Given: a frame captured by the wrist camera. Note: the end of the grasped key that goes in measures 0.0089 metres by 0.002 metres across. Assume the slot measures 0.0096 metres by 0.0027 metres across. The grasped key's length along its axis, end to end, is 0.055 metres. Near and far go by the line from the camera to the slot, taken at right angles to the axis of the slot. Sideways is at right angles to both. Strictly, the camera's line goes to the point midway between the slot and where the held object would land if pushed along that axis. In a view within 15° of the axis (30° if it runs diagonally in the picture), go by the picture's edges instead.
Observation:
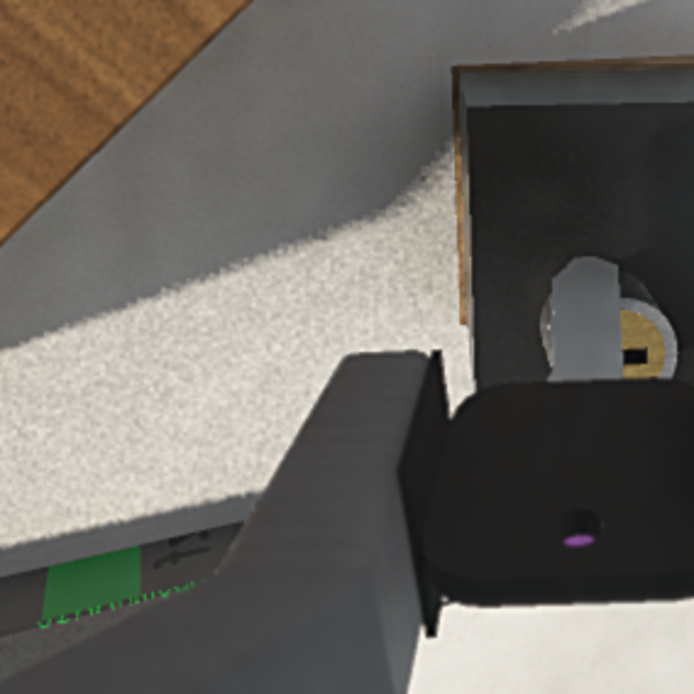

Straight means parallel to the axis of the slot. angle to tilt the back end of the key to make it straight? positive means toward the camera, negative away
+3°

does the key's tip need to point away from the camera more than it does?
yes

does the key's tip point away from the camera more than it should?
no

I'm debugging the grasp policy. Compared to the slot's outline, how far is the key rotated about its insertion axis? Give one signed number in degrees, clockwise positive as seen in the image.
-4°

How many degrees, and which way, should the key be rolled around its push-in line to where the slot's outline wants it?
4° clockwise.

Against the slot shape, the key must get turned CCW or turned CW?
CW

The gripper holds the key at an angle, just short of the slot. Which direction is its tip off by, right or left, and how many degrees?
Right, 13 degrees

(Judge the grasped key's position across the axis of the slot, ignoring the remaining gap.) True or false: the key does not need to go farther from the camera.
False

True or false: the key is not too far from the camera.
True
